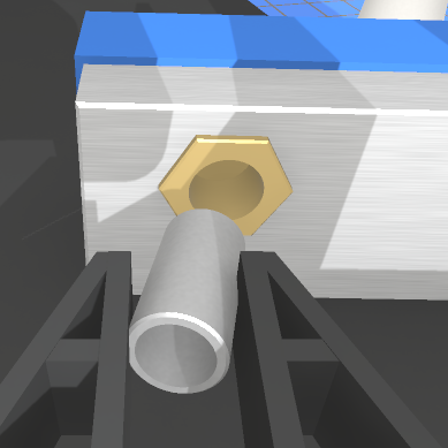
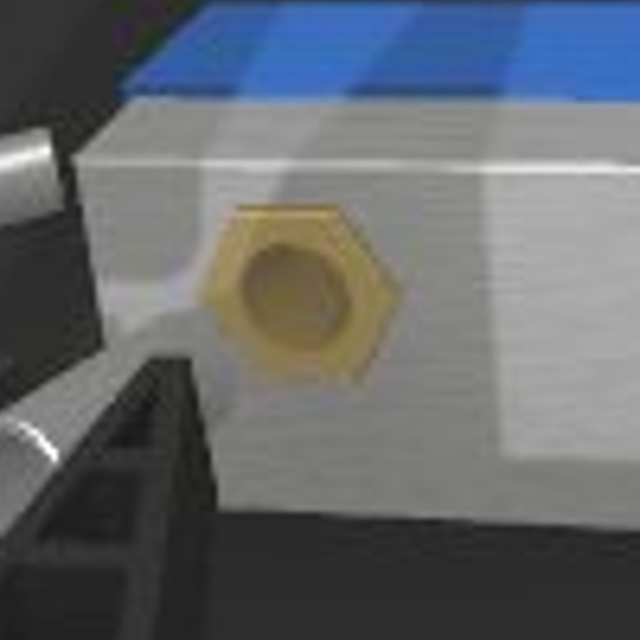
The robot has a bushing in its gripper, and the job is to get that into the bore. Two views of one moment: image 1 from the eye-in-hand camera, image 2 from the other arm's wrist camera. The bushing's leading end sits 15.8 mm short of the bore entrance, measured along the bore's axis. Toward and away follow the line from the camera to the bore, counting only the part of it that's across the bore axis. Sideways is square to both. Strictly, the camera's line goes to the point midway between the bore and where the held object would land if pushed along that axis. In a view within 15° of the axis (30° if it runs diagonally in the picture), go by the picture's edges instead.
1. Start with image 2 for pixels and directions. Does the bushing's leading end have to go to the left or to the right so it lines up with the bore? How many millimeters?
5 mm right
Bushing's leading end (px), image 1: [203, 244]
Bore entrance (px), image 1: [226, 191]
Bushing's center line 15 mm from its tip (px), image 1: [188, 304]
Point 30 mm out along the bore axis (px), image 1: [247, 318]
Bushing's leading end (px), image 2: [188, 370]
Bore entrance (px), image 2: [295, 298]
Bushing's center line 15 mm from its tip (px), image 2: [88, 435]
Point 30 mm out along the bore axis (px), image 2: [171, 464]
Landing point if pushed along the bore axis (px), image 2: [252, 289]
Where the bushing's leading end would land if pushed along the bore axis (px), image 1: [197, 186]

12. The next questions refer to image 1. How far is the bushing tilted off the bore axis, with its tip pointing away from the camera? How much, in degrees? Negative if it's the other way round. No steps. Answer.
10.4

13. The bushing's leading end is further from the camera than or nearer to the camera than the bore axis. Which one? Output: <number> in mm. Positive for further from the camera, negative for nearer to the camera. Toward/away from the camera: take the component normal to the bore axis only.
-2

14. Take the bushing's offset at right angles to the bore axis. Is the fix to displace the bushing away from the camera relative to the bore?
Yes
